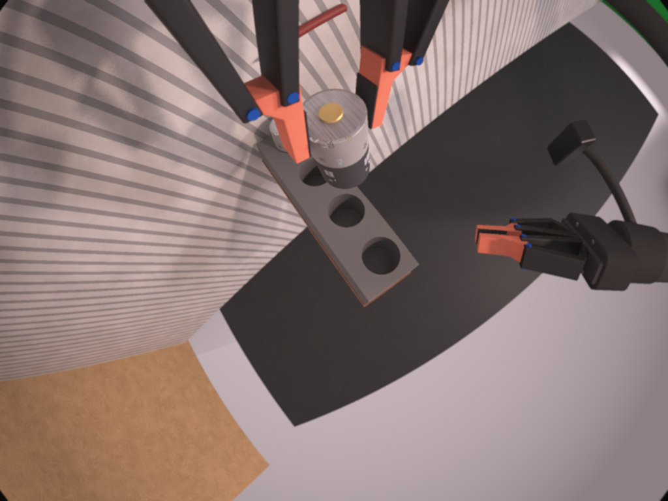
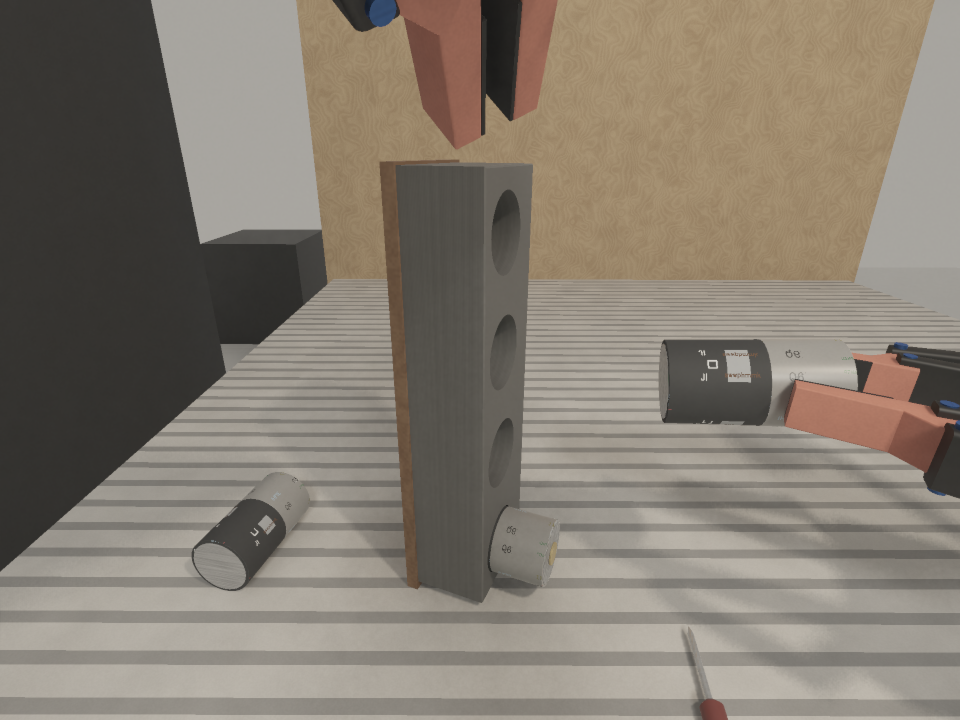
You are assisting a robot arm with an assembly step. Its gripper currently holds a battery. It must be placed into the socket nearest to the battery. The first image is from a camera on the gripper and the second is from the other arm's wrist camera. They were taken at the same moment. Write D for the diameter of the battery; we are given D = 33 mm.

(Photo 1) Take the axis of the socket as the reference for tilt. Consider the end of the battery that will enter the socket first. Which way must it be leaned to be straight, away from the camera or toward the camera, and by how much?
Toward the camera, 10.2°
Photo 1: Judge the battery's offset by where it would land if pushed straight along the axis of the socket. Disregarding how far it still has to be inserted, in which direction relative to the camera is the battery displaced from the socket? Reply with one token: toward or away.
away
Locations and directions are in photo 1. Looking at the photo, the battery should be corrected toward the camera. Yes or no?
Yes
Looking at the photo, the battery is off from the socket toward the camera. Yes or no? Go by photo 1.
No
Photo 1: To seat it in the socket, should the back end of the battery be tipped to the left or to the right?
right
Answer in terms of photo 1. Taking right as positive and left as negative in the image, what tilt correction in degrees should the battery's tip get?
-6.0°
